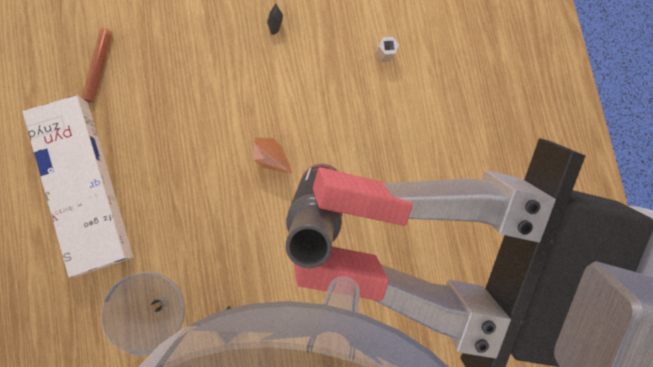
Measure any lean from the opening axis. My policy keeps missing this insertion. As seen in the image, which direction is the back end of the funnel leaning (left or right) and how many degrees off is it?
Left, 5 degrees

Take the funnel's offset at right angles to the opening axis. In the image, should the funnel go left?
Yes

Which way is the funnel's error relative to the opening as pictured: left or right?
Right
